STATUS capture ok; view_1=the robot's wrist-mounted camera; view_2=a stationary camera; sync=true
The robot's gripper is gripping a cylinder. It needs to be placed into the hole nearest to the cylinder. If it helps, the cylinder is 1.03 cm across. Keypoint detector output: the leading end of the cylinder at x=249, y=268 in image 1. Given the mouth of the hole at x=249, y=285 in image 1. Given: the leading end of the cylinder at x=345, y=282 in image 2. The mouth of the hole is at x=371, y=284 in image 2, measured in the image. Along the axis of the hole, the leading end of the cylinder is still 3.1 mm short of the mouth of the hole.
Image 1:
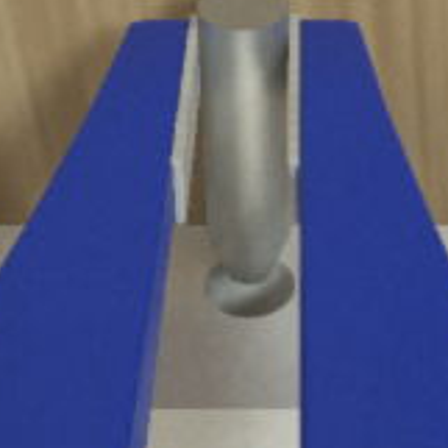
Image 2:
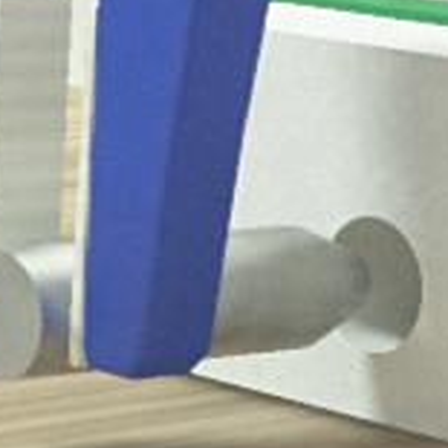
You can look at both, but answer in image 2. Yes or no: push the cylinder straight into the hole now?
Yes. It's lined up and straight, so push it straight in.
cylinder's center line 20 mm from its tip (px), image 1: x=246, y=138
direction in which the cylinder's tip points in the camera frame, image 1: [0.00, 0.87, 0.48]
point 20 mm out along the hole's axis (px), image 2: x=198, y=301
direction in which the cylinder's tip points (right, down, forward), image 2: [0.80, -0.01, 0.60]
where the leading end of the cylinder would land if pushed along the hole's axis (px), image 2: x=371, y=279
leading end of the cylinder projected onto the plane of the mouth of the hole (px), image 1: x=249, y=287
